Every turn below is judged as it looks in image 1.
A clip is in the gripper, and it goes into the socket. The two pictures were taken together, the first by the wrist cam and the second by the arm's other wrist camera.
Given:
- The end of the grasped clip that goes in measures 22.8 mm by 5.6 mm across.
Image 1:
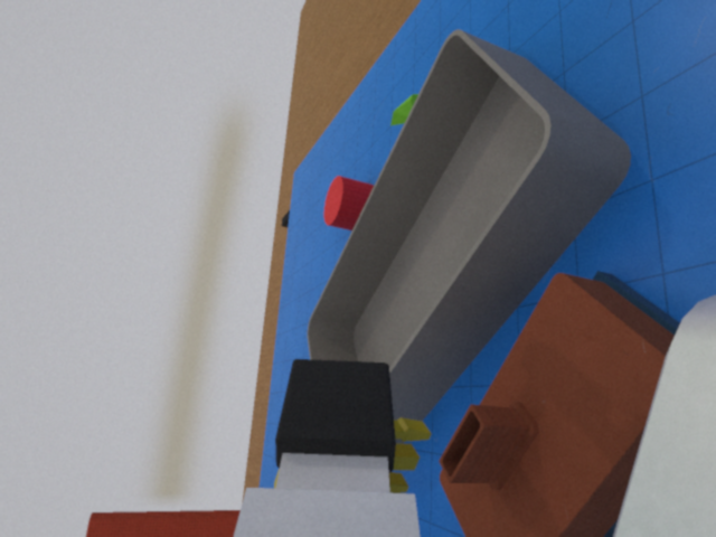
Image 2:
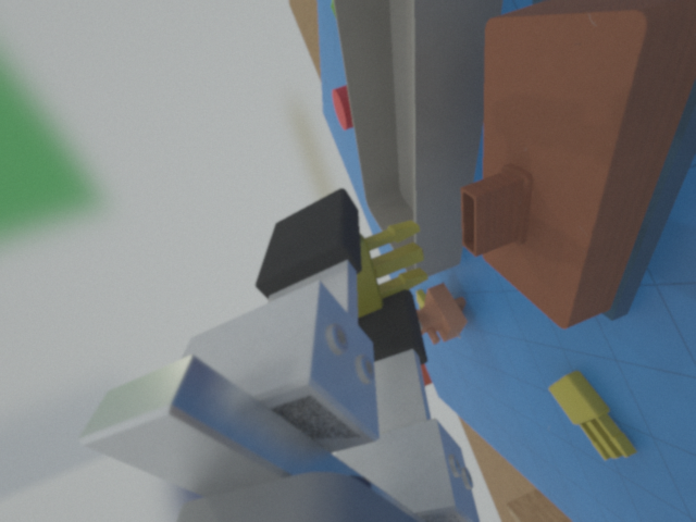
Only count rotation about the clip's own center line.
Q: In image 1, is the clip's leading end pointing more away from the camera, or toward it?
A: away
